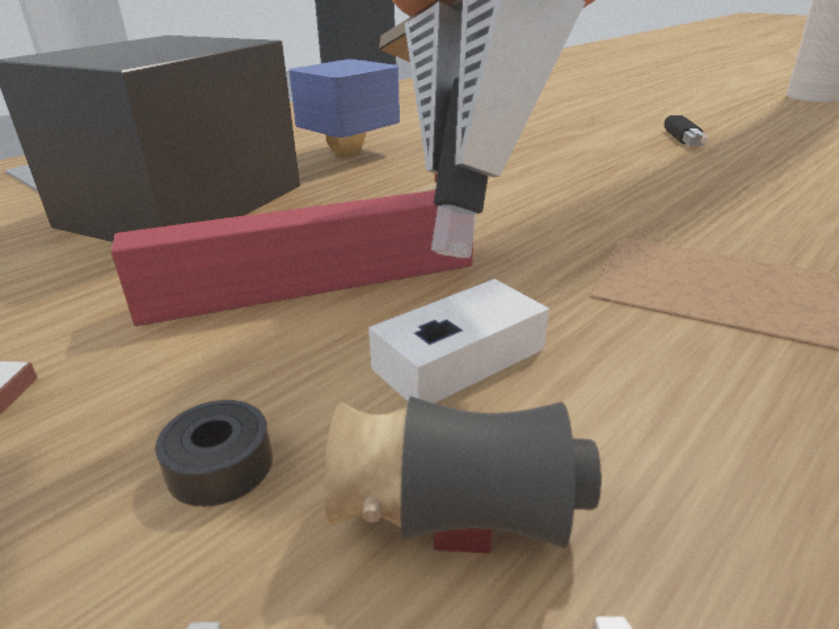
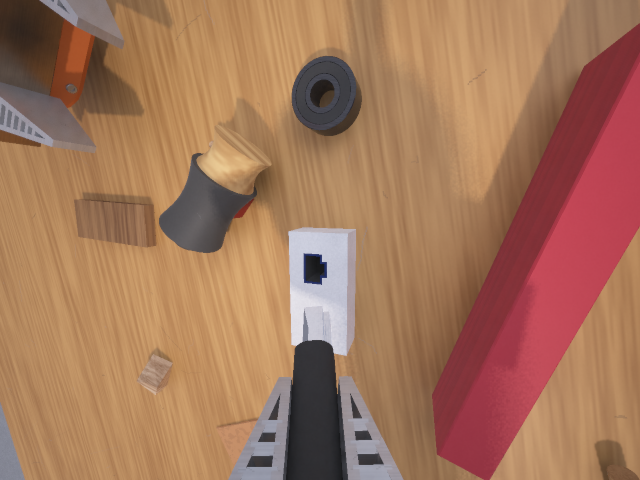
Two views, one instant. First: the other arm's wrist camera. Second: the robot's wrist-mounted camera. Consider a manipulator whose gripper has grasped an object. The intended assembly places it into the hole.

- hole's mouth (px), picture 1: [438, 331]
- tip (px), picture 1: [450, 254]
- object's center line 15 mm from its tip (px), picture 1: [458, 208]
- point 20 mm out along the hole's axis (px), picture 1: [438, 276]
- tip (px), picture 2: [315, 316]
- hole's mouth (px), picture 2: [312, 268]
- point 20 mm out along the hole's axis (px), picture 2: [293, 282]
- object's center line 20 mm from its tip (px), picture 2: [315, 369]
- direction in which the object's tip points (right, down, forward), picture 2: [-0.02, -0.58, 0.82]
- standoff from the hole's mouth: 21 mm
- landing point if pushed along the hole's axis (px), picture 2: [331, 296]
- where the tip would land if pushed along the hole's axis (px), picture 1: [450, 309]
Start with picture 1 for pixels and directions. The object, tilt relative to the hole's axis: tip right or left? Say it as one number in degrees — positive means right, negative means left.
-8
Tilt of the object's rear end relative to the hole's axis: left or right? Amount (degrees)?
8° right
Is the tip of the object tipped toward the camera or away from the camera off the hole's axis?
toward
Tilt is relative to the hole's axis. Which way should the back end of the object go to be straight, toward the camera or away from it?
Toward the camera, by 32°.
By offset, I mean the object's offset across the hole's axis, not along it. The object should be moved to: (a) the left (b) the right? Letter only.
a
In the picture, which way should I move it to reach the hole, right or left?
left
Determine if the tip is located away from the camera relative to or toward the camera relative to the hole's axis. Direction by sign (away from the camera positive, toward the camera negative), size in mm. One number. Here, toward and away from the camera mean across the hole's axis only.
14
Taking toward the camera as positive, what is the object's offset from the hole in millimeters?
-14 mm
